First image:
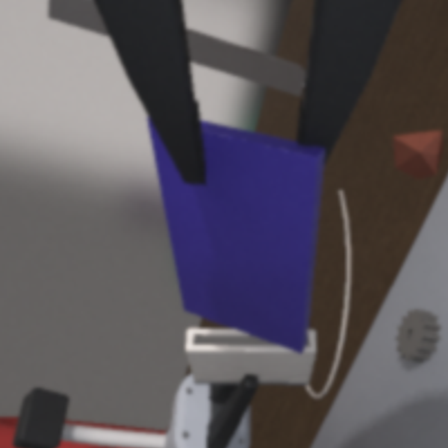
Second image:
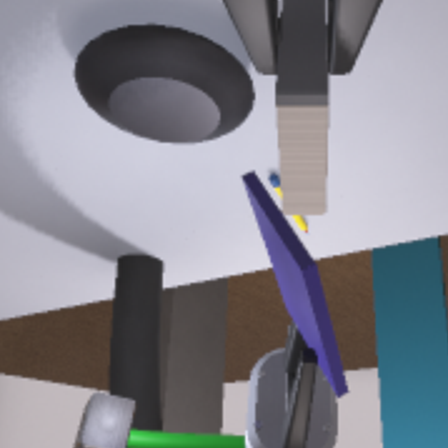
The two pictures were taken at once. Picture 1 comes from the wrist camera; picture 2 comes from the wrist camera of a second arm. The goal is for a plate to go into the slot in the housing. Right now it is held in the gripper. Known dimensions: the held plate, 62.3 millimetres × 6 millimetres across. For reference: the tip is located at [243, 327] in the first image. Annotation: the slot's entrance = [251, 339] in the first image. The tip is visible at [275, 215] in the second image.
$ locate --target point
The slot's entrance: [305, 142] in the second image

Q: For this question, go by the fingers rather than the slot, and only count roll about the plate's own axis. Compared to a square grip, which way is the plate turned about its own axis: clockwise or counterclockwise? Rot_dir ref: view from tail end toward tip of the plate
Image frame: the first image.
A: clockwise
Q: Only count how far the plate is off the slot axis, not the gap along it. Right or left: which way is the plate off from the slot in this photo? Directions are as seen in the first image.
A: It's off to the left.
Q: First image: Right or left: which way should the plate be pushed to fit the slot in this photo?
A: It should be pushed to the right.
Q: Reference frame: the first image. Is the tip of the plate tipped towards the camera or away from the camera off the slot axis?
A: towards
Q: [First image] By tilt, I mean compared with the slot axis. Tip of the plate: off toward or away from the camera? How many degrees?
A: Toward, 10°
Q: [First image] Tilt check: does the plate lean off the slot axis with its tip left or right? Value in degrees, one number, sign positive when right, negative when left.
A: +1
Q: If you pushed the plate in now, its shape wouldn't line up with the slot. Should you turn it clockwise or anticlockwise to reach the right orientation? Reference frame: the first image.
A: Turn it anticlockwise.
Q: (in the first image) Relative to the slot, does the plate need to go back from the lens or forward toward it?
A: Back from the lens, 11.9 mm.
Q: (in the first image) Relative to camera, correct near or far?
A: Far
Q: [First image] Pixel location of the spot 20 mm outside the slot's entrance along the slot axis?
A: [251, 320]
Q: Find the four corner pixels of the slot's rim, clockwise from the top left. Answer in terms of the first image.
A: [193, 333], [309, 334], [309, 345], [192, 344]
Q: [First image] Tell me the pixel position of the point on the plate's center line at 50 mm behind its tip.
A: [238, 246]
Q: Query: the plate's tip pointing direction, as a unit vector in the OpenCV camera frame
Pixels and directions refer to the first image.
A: [0.03, 0.63, 0.77]
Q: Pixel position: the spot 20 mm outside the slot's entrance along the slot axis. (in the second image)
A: [305, 184]
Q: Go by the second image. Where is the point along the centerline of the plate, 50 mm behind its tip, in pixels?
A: [298, 292]
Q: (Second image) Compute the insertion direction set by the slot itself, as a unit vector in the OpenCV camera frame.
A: [0.00, -0.64, -0.77]
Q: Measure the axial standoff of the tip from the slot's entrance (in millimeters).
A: 33.2 mm
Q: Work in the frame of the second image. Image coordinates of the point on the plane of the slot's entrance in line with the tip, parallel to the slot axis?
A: [270, 149]
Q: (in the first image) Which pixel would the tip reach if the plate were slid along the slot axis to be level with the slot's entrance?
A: [244, 359]
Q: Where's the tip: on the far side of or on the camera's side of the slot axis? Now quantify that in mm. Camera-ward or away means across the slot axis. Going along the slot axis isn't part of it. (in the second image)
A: camera's side, 2.7 mm
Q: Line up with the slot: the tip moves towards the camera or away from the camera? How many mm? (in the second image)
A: away, 2.7 mm
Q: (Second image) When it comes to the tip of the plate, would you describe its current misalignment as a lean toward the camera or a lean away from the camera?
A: Away
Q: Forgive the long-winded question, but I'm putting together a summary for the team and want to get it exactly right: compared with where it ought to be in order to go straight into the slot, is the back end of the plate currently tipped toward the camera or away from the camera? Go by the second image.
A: Toward
